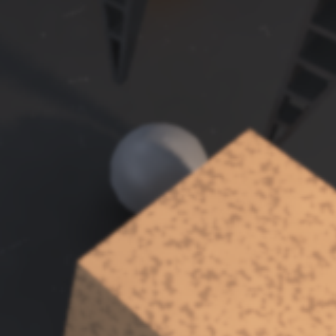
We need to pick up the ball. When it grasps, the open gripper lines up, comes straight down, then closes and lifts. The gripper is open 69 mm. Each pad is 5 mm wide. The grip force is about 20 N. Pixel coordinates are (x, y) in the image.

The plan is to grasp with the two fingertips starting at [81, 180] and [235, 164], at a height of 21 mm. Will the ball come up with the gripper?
Yes.
